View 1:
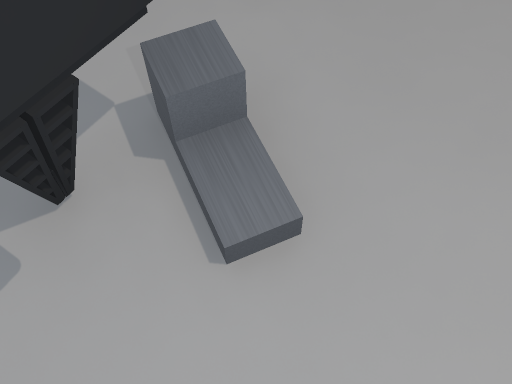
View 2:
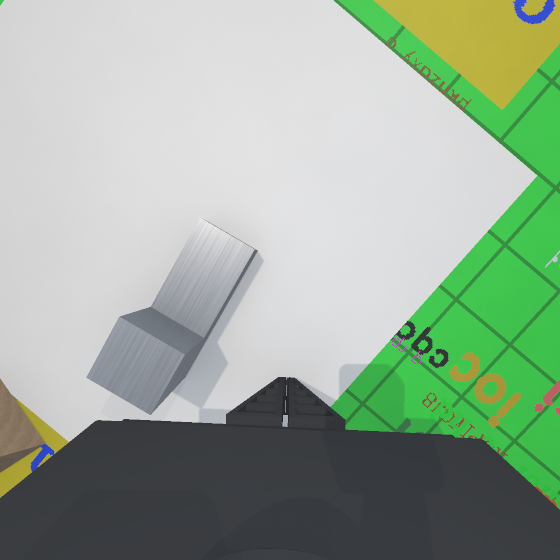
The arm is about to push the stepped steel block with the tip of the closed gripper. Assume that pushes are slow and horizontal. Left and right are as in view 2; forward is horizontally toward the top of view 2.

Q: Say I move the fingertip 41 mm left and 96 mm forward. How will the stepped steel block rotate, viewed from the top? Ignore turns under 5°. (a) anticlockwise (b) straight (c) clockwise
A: a

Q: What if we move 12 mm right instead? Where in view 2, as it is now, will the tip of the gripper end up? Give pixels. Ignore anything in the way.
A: (306, 387)

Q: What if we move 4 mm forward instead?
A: (286, 381)
